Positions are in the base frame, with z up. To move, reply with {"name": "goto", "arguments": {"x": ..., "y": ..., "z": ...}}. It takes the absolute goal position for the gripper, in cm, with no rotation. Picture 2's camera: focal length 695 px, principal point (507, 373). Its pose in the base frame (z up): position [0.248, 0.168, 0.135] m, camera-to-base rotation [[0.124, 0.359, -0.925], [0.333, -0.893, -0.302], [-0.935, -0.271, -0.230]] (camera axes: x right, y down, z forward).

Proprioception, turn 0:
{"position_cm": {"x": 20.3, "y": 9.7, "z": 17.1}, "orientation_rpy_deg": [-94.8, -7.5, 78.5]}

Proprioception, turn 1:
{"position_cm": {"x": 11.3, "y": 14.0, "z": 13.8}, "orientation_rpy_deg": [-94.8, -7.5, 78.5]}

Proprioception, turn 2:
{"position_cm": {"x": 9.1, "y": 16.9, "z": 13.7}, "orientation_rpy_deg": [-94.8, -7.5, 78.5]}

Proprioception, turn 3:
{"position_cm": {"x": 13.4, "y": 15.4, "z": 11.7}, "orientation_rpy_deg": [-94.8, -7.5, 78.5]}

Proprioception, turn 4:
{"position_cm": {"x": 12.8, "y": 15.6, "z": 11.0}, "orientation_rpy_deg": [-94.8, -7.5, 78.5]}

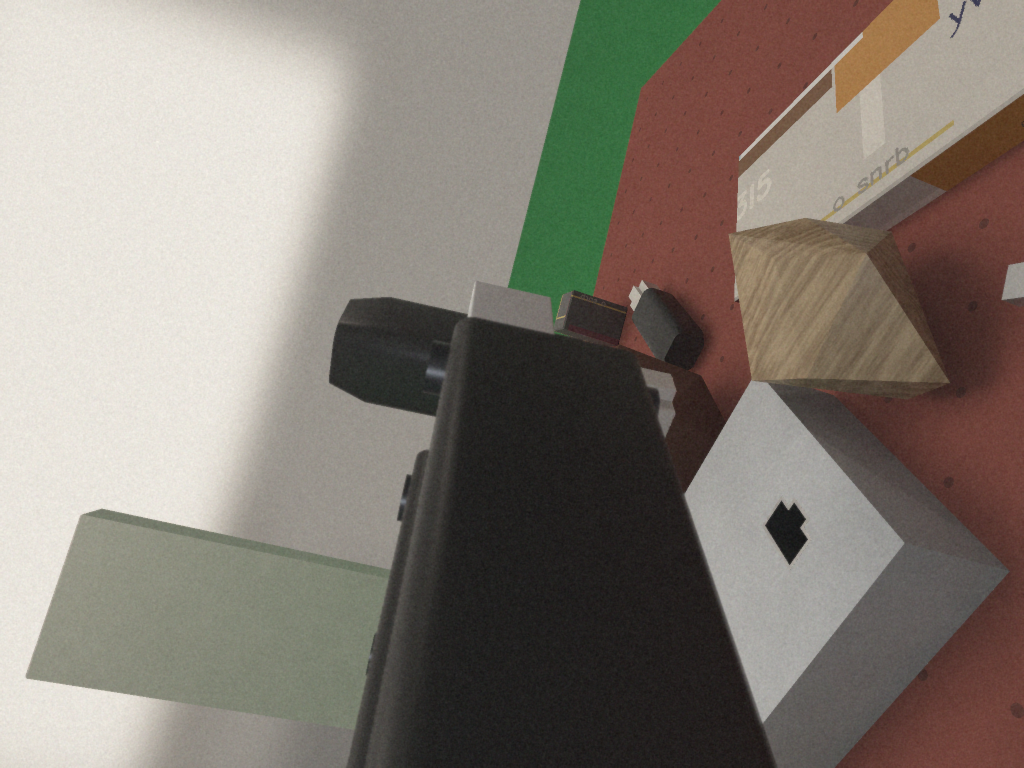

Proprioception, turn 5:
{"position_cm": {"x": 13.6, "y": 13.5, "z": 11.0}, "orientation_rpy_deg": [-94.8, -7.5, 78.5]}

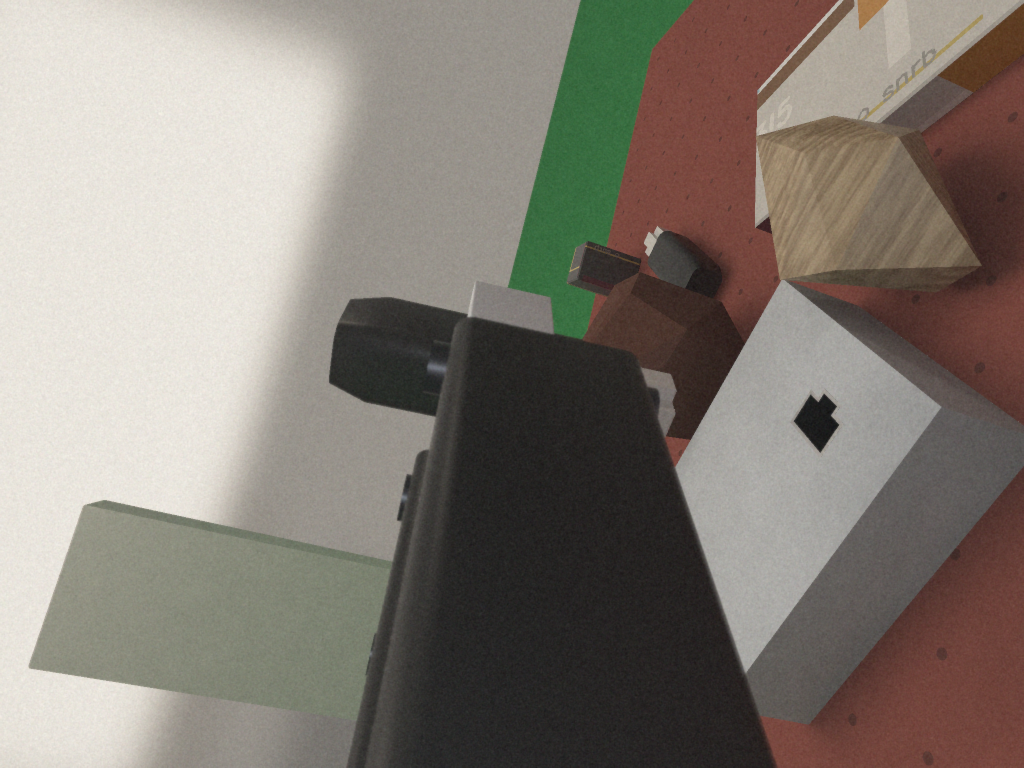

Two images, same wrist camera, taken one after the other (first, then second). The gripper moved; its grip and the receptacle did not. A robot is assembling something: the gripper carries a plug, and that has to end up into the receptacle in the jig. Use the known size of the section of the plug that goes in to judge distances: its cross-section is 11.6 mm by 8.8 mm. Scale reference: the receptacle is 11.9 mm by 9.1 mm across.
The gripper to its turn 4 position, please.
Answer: {"name": "goto", "arguments": {"x": 12.8, "y": 15.6, "z": 11.0}}
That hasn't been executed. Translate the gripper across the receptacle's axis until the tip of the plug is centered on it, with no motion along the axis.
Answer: {"name": "goto", "arguments": {"x": 12.0, "y": 13.6, "z": 11.0}}
